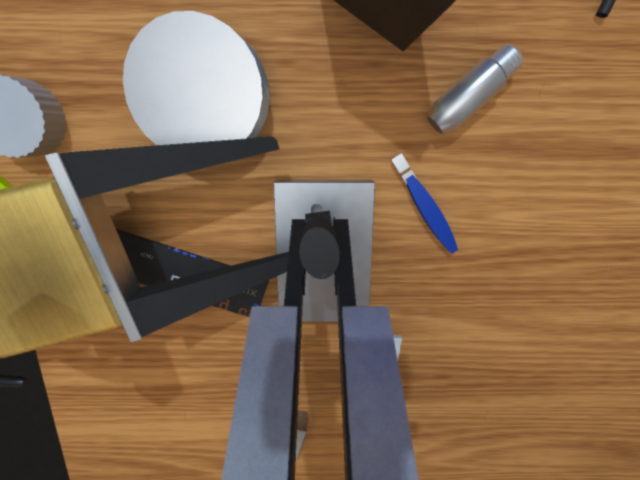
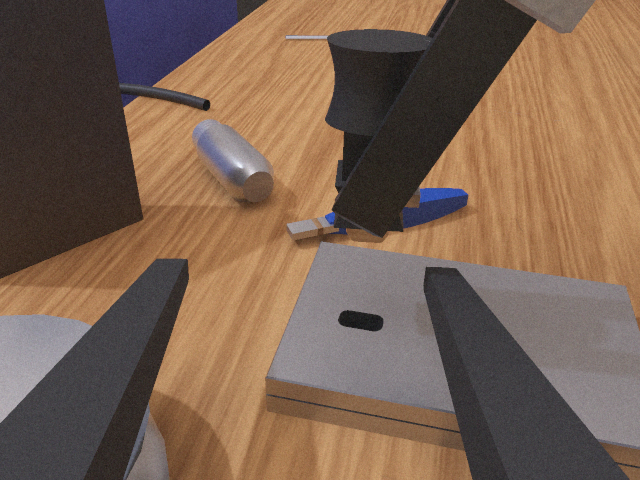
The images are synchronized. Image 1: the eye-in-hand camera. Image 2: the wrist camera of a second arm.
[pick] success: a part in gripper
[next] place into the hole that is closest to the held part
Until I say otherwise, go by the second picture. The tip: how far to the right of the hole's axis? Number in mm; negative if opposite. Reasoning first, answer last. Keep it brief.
Tip at (367, 237), hole at (360, 320)
Gap along the axis ≈ 25.4 mm
Pushed straight in, it lands at (361, 316)
Its miss has a component of 0.2 px right
Scale that way ≈ 3.77 px/mm
Offset = 0.2 / 3.77 = 0.1 mm
So: 0.1

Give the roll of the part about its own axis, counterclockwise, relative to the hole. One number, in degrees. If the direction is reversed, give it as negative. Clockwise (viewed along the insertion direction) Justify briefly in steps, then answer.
Across its tip, its midline runs from (350, 236) to (383, 238)
Matched to the hole, that would run from (350, 235) to (383, 240)
So it's rolled about 8° counterclockwise
So: 8

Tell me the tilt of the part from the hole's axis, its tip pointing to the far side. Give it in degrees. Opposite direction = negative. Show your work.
Tip at (367, 237)
30 mm back along its center line: (375, 121)
If it were straight, that would be at (375, 121)
The difference has a component of 0.0 px to the far side
At about 1.86 px/mm, that's 0.0 / 1.86 = 0.0 mm
Its rear end leans asin(0.0 / 30) = 0° that way
So: 0

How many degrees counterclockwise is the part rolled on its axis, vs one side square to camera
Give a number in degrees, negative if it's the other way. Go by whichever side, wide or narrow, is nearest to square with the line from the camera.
1

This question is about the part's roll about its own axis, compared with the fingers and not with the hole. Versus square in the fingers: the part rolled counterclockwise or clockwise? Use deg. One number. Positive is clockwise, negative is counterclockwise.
-8

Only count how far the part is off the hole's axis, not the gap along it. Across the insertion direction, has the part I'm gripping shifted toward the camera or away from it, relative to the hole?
It has shifted away from the camera.

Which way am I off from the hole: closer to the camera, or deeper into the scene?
Deeper into the scene.
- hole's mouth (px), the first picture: (316, 213)
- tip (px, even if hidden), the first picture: (319, 224)
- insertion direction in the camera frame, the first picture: [0.00, -0.29, 0.96]
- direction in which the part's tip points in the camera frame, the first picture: [0.00, -0.29, 0.96]
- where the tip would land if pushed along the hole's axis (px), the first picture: (319, 213)
